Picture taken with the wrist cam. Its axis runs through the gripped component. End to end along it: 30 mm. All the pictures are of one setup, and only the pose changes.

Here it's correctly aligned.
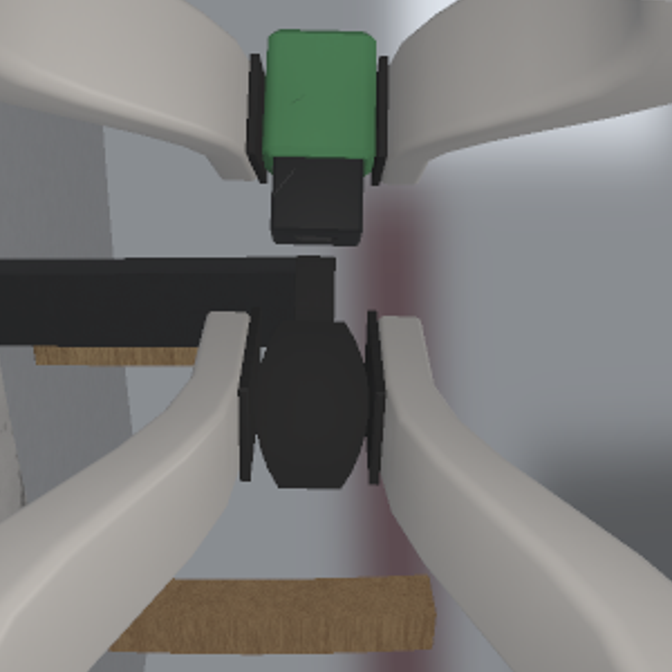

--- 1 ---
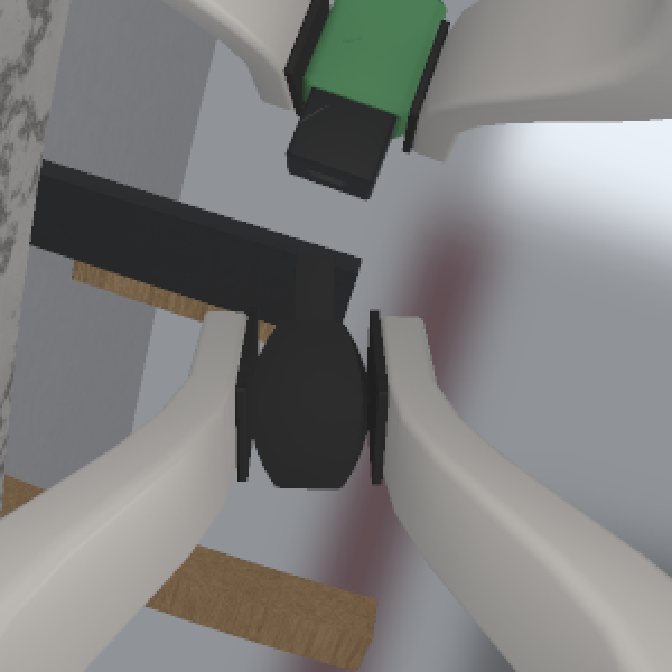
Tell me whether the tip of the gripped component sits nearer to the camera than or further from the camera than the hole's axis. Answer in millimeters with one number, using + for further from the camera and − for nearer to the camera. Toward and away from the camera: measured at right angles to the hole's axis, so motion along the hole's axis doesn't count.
3

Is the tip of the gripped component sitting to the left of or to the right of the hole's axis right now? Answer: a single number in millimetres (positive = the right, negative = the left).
2

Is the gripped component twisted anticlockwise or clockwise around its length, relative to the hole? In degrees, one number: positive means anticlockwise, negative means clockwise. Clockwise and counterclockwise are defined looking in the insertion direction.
8

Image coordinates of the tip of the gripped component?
[316, 257]

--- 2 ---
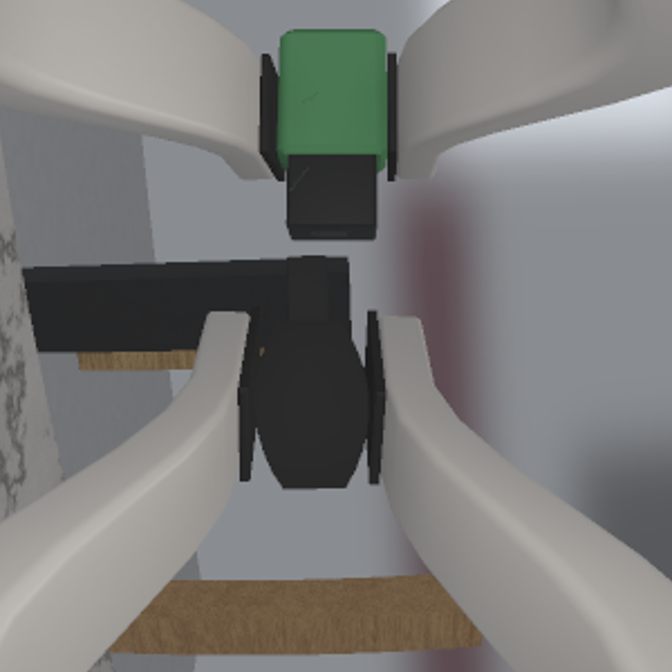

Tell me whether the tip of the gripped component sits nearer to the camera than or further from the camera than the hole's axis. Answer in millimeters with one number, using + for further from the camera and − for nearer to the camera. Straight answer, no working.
-2

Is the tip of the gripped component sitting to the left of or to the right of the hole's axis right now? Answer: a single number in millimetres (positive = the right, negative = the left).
-3

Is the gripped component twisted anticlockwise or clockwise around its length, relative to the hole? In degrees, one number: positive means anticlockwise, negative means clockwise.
-3

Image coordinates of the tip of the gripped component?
[306, 257]

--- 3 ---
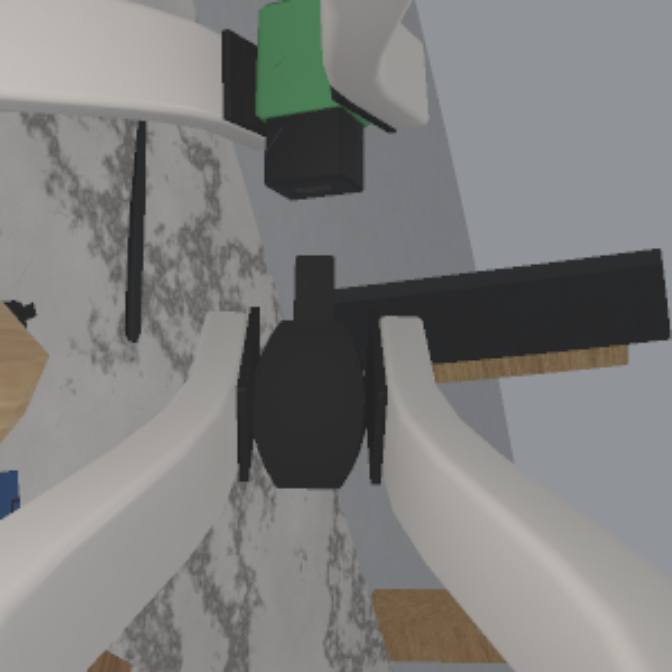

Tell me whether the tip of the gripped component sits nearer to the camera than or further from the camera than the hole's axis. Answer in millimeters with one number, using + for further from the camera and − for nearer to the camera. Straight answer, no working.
-4

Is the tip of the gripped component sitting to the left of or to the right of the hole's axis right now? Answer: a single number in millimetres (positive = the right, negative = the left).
0

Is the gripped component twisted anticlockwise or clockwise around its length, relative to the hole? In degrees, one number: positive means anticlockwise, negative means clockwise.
-19

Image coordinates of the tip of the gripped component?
[315, 257]
